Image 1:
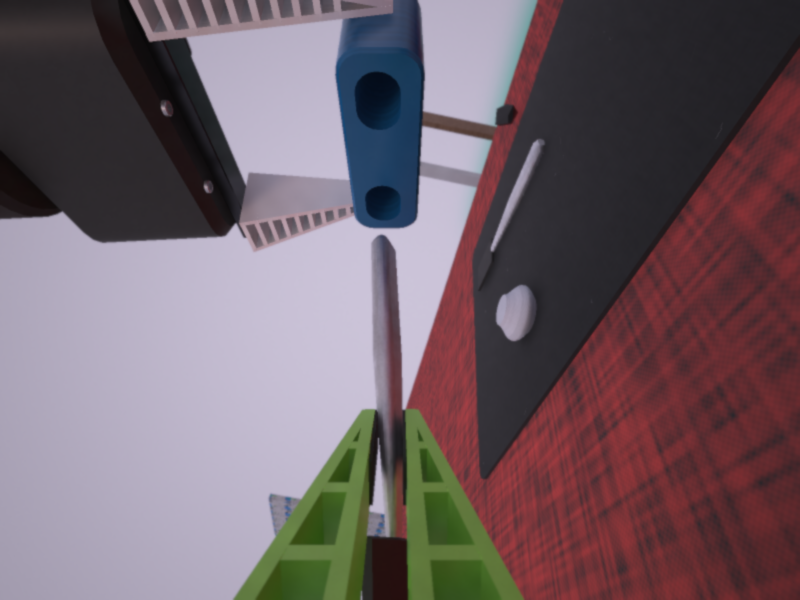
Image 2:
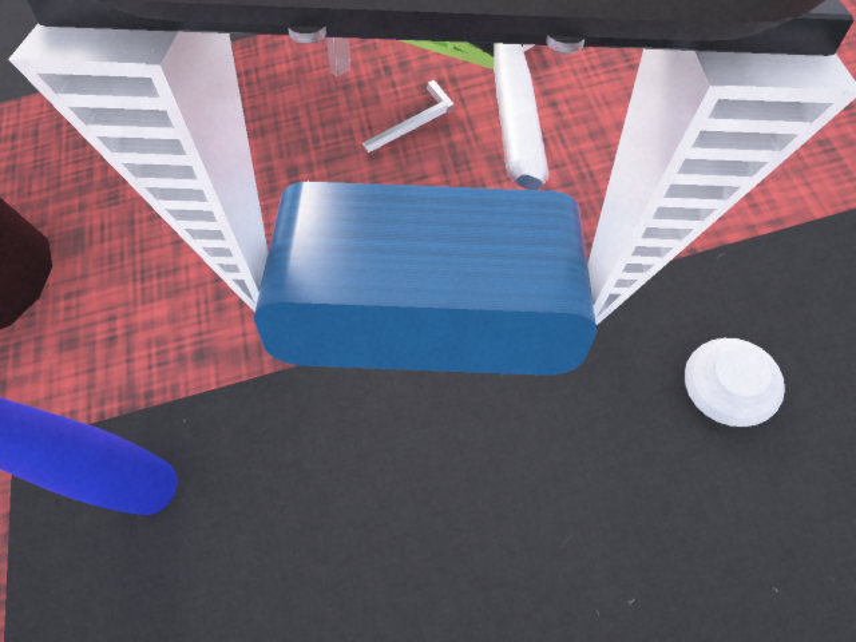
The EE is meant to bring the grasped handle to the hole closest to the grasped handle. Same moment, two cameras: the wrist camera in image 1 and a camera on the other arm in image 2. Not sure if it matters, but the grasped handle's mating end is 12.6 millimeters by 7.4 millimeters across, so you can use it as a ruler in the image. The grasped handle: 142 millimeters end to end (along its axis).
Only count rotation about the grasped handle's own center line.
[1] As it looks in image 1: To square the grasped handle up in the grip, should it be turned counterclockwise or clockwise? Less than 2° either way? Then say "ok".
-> Clockwise
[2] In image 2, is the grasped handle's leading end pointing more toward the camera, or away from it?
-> Toward
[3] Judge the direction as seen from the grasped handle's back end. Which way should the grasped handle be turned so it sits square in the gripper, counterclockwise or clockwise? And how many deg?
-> Clockwise, 24.3°
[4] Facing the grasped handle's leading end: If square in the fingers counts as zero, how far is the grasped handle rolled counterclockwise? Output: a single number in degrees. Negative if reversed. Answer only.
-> -24.3
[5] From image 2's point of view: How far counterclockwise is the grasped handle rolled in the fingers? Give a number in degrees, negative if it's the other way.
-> -24.3
